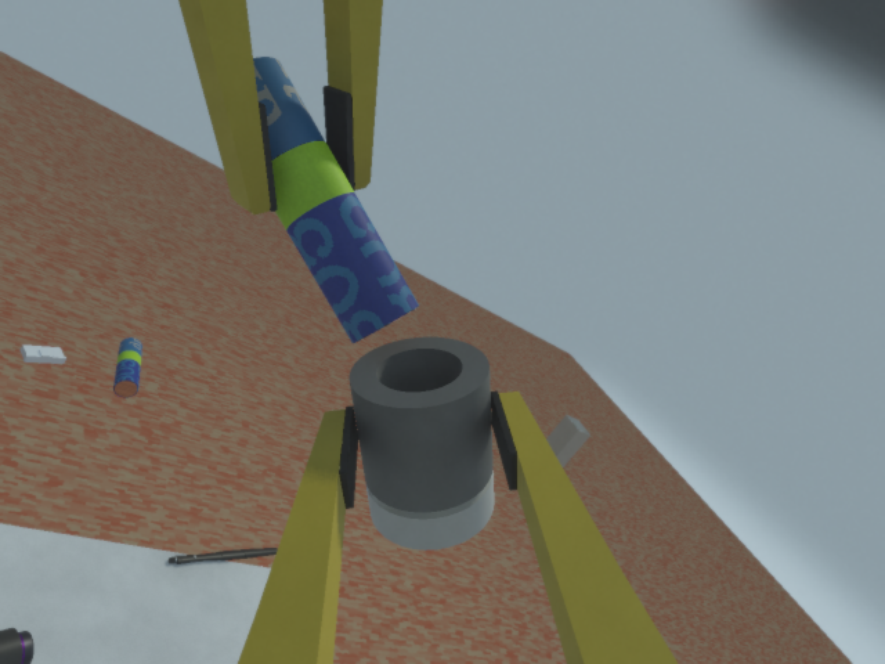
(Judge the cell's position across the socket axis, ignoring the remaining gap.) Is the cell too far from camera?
Yes
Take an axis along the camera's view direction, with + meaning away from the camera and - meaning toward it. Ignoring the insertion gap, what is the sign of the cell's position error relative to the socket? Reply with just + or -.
+
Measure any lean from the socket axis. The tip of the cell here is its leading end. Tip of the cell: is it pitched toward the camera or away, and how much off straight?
Toward, 23°
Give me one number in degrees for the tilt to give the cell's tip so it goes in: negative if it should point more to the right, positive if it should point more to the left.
+24°
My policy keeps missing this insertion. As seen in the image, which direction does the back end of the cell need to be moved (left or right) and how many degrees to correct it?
Right, 24 degrees
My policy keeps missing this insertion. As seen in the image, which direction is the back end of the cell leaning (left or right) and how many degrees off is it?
Left, 24 degrees
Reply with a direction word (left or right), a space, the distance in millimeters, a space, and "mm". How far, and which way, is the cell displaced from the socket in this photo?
left 6 mm
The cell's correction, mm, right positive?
6 mm
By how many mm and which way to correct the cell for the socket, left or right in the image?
6 mm right
